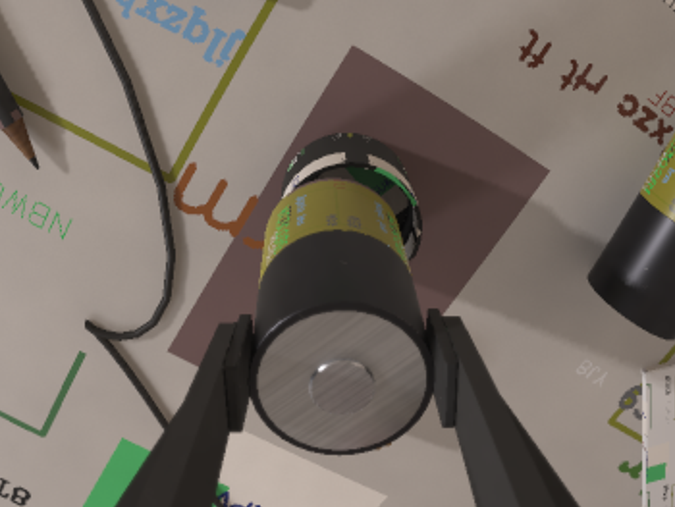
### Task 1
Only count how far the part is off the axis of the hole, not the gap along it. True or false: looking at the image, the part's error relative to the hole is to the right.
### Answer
False
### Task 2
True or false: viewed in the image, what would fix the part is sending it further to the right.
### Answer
True
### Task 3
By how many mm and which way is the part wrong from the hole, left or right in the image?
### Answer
4.6 mm left
